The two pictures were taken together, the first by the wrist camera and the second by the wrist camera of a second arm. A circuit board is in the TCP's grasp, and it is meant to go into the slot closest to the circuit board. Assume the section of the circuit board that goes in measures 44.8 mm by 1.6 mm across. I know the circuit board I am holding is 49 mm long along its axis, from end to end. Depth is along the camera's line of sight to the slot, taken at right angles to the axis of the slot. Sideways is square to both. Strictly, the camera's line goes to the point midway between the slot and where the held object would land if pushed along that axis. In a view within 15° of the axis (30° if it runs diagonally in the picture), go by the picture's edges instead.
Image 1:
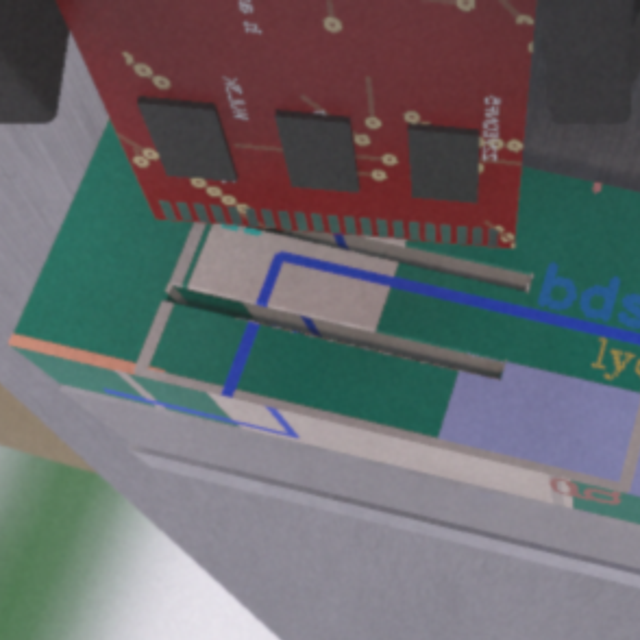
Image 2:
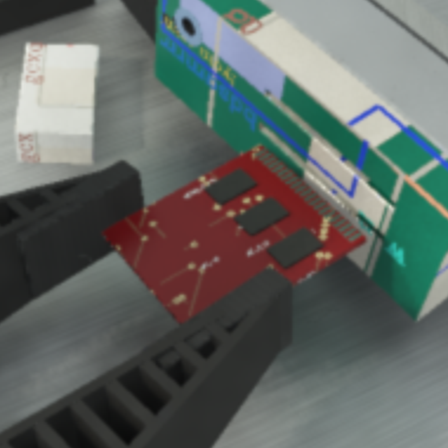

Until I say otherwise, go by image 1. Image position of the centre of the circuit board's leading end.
x=339, y=230
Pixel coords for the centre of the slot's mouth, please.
x=363, y=244
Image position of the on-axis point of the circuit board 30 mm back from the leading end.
x=306, y=43
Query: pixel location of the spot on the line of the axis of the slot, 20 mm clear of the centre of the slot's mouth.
x=322, y=148
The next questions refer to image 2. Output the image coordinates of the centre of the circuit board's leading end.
x=312, y=190
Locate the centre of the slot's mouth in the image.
x=319, y=180
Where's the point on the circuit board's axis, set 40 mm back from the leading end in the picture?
x=178, y=266
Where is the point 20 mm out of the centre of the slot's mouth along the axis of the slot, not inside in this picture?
x=262, y=218
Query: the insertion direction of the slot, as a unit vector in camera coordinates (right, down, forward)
[0.79, -0.51, 0.34]
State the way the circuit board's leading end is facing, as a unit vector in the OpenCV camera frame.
[0.85, -0.48, 0.20]
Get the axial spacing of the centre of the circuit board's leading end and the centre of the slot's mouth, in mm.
4.7 mm
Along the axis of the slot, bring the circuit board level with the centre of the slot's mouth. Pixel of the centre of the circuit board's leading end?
x=325, y=181
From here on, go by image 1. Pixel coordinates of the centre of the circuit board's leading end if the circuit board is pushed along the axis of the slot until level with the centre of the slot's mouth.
x=348, y=249
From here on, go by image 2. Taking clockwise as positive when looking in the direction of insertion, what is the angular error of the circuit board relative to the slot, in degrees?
-14°
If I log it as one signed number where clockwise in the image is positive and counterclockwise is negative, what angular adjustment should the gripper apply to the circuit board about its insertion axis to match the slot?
14°
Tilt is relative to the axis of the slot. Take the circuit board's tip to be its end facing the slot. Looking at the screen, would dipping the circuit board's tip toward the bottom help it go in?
No
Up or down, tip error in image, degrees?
Down 3°
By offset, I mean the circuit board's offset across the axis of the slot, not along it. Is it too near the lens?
Yes
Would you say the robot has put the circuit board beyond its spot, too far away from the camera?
No
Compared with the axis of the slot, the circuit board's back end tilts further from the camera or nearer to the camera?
further
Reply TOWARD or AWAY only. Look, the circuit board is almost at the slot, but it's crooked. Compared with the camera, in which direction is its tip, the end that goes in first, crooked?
TOWARD
